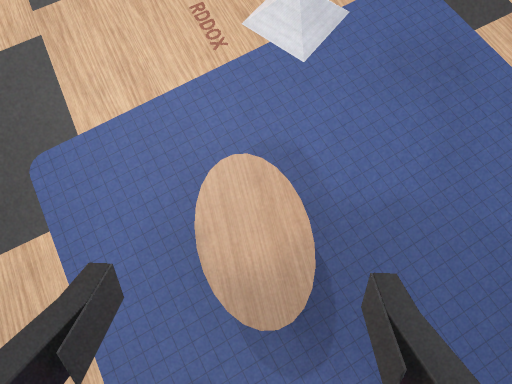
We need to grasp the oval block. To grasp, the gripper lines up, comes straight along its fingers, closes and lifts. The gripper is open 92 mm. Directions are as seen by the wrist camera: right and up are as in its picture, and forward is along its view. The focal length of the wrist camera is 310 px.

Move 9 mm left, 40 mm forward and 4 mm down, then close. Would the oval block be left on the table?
No

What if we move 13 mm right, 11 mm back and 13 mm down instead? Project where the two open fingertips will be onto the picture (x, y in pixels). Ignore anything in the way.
[143, 329] and [417, 341]

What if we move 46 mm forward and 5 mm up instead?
[157, 246] and [333, 252]
